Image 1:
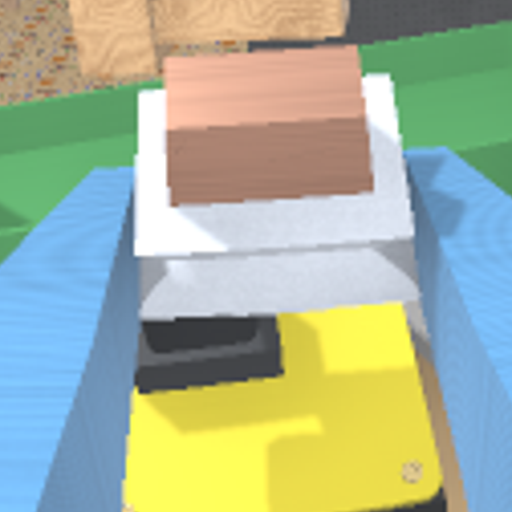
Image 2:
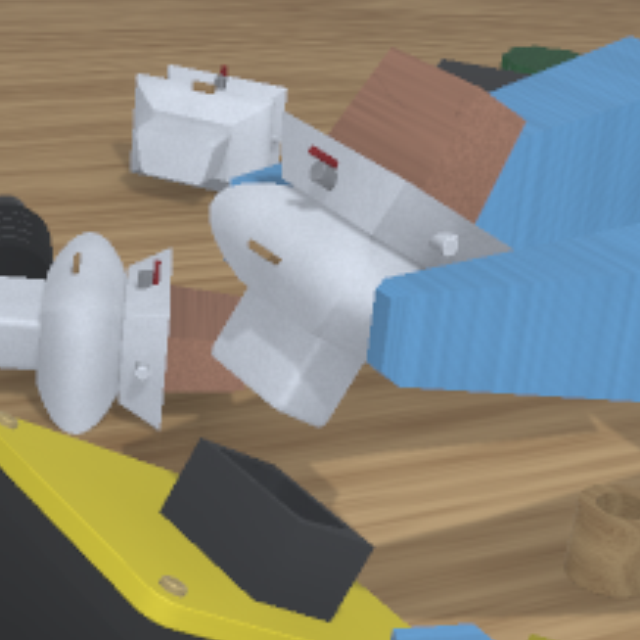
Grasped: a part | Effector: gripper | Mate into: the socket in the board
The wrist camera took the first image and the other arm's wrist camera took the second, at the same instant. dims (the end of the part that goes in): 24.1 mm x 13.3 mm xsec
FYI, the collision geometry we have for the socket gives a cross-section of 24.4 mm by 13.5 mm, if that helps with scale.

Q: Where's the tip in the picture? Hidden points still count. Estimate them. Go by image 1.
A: (279, 281)
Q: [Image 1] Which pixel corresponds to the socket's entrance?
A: (199, 315)
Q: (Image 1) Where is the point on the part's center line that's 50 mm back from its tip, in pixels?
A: (266, 121)
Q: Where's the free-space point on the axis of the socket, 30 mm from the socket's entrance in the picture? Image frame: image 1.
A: (180, 236)
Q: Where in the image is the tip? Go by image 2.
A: (268, 393)
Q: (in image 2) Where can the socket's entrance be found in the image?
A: (286, 491)
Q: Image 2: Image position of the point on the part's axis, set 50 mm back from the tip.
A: (431, 126)
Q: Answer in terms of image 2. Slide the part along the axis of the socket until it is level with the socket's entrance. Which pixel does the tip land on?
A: (237, 449)
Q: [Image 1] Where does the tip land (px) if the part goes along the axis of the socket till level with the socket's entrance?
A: (280, 306)
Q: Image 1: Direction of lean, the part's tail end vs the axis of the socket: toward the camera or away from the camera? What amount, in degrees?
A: Toward, 2°
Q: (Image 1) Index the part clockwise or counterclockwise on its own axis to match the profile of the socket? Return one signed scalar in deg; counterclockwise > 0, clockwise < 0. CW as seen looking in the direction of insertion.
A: 5
